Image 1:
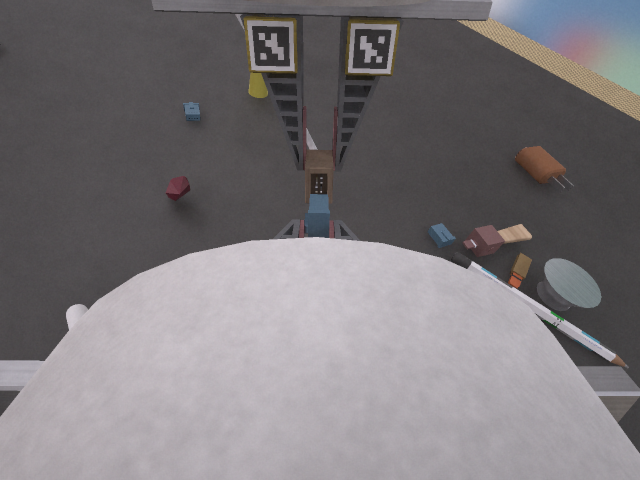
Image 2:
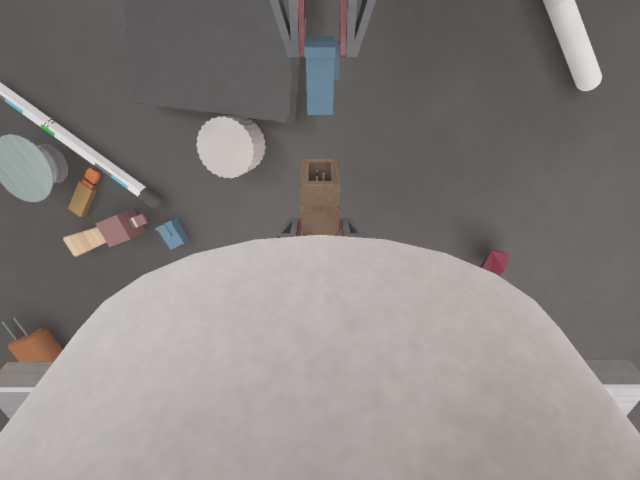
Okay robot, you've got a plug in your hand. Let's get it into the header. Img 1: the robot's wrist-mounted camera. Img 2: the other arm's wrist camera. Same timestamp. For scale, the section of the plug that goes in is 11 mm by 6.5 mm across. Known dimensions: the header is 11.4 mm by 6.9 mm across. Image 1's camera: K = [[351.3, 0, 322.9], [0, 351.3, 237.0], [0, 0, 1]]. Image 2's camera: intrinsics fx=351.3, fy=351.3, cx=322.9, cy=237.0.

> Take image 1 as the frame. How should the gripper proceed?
It's lined up and straight, so push it straight in.
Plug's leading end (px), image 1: (318, 207)
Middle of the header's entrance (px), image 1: (318, 186)
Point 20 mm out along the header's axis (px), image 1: (318, 209)
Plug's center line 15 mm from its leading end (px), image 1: (318, 228)
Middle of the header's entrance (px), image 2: (320, 171)
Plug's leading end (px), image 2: (320, 108)
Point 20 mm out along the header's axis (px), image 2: (320, 103)
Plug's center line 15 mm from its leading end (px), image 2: (320, 45)
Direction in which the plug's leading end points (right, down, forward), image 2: [0.00, 0.77, 0.64]
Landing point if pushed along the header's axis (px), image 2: (320, 171)
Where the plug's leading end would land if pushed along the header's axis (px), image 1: (318, 186)
